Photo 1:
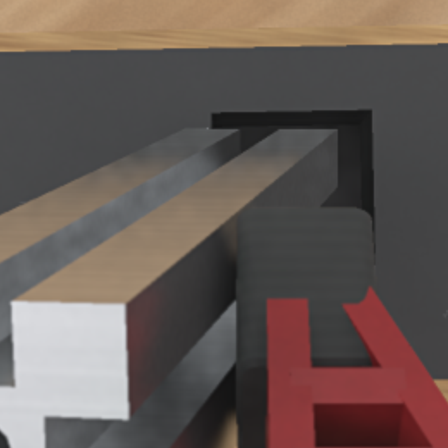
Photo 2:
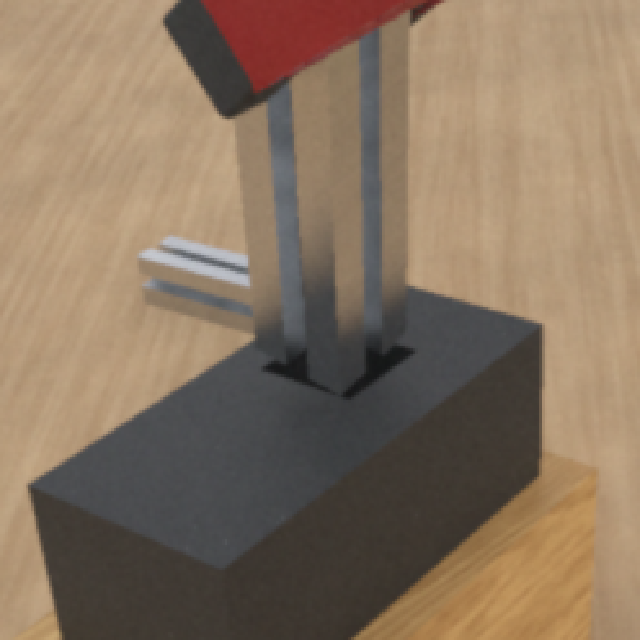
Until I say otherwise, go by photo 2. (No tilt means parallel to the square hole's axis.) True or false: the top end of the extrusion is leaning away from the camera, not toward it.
False
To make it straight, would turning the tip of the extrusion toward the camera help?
Yes
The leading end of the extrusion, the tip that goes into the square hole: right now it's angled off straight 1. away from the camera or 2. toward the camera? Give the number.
1
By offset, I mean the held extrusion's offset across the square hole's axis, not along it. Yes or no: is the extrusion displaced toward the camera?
Yes
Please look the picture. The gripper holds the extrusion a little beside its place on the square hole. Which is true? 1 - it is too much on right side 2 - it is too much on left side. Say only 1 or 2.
2
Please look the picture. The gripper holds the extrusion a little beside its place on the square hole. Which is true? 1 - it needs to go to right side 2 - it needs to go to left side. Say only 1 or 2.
1
